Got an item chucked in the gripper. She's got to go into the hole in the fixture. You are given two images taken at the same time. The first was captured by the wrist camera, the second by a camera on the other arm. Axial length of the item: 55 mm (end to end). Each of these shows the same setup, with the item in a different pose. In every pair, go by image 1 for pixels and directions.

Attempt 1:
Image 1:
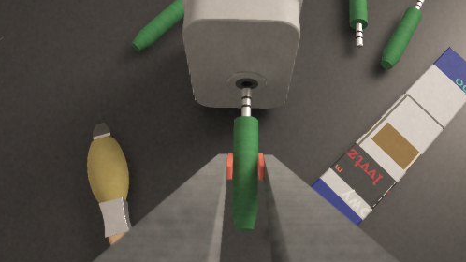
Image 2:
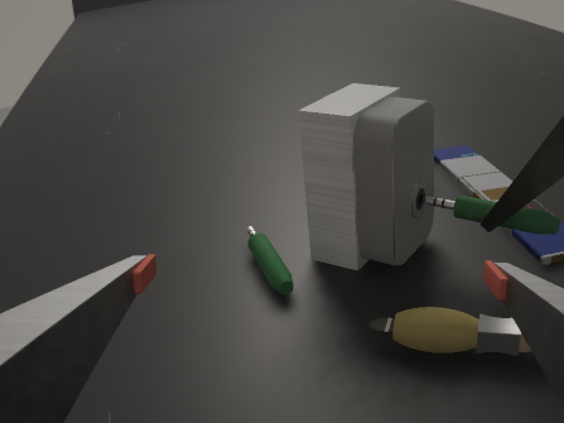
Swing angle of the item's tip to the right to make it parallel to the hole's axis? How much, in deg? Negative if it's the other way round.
0.0

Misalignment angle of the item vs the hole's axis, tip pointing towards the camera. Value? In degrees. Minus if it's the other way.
0.0

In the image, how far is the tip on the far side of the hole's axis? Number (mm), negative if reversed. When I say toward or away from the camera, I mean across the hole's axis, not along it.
0

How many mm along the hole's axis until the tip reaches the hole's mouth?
2 mm

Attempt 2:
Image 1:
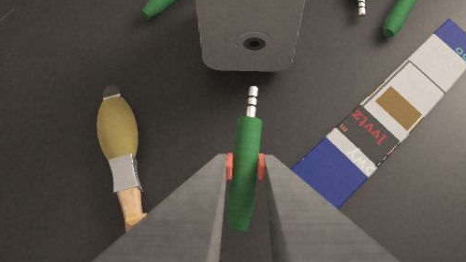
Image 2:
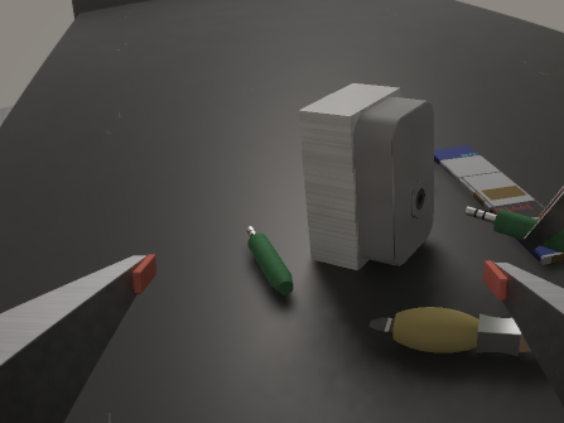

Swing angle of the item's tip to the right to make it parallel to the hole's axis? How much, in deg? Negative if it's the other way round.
-5.3

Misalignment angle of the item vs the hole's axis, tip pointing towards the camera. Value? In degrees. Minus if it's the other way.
3.3

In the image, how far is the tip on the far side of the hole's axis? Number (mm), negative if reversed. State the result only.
1

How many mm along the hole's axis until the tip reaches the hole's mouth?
20 mm

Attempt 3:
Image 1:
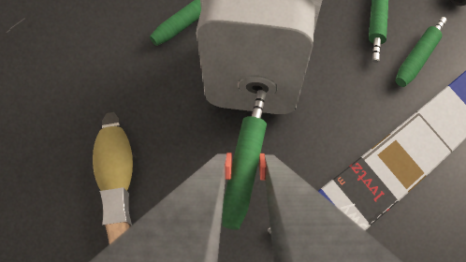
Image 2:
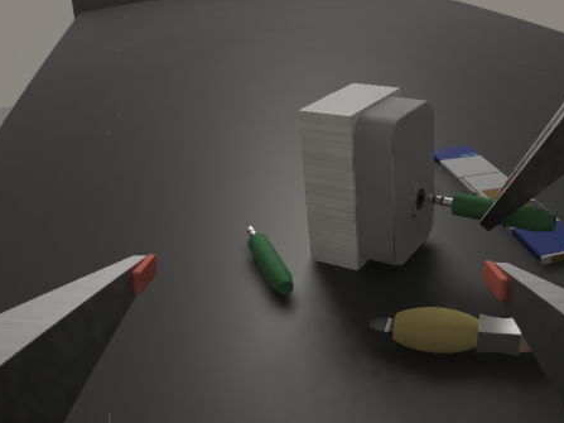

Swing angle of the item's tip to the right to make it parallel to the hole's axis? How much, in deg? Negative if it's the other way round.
-5.1

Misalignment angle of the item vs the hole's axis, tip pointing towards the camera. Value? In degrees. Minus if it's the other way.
-2.1

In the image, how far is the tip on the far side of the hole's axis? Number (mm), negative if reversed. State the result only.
0

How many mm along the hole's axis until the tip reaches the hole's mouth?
1 mm

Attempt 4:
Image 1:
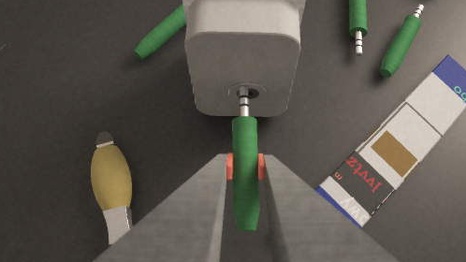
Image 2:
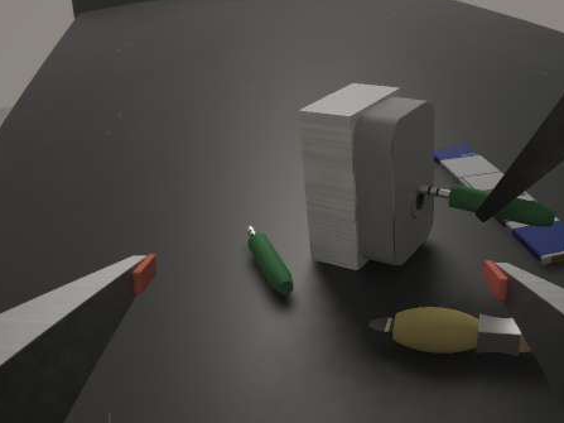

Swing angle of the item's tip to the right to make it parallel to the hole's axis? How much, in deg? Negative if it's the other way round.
2.2

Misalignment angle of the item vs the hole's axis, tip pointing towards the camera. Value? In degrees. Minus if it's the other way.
3.2

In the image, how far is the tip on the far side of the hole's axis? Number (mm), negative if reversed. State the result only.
-6

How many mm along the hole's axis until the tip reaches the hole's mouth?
0 mm
